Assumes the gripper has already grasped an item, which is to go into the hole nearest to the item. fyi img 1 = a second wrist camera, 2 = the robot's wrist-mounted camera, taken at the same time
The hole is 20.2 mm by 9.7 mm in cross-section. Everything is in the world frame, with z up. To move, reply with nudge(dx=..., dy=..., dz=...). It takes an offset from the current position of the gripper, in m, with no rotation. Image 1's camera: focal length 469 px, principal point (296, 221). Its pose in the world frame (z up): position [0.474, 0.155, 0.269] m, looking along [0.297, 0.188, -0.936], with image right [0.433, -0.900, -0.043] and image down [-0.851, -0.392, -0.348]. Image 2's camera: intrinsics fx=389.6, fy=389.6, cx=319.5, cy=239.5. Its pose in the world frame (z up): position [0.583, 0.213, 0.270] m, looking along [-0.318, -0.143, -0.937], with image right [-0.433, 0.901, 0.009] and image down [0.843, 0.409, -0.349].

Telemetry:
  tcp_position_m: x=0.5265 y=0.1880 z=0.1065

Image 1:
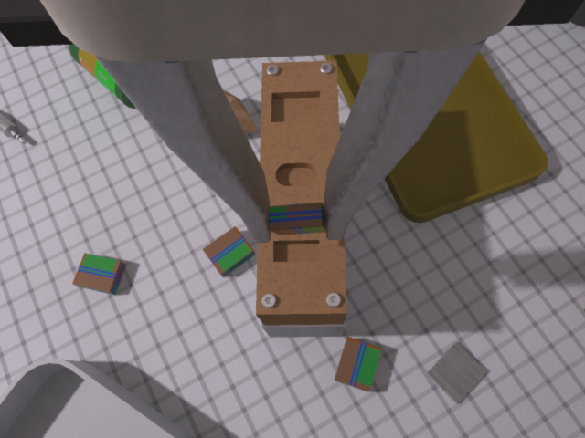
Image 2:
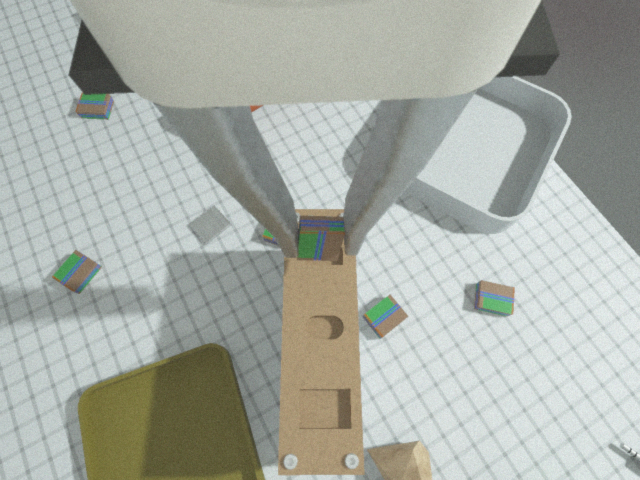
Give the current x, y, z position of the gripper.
x=0.5265 y=0.1880 z=0.1065
